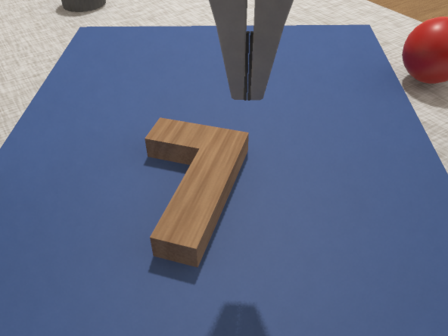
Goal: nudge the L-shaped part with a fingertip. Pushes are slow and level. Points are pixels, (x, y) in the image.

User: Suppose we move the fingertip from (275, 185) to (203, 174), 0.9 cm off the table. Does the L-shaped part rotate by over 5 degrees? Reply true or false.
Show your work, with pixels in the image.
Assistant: In the image, it goes mostly left.
The center of mass is at (198, 174).
The push's line passes through the center of mass.
Pushing left, through the center of mass, slides it with almost no turn.
Answer: false
